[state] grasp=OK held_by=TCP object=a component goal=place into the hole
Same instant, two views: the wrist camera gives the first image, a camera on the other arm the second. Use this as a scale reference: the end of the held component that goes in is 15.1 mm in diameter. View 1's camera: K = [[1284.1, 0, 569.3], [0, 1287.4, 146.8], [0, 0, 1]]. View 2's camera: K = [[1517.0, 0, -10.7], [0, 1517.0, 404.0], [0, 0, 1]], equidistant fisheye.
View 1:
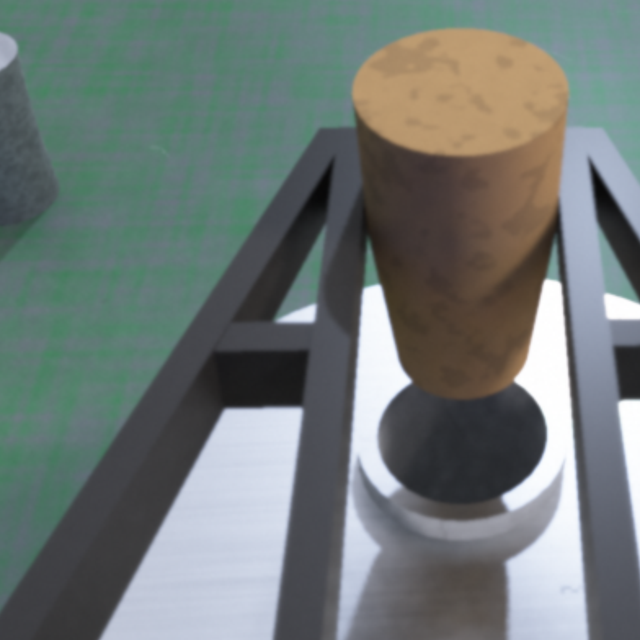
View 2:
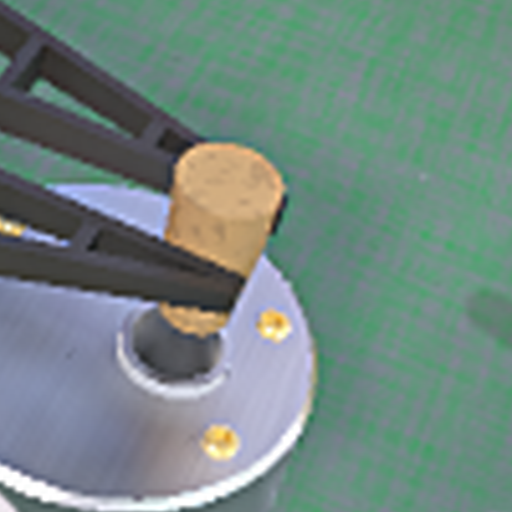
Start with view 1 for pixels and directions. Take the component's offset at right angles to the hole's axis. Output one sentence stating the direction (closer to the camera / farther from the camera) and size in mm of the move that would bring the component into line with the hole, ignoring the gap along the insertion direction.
Move it 1.4 mm closer to the camera.

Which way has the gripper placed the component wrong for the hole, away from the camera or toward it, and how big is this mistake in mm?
Away from the camera, 1.4 mm.

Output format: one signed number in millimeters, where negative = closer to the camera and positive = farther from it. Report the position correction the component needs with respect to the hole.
-1.4
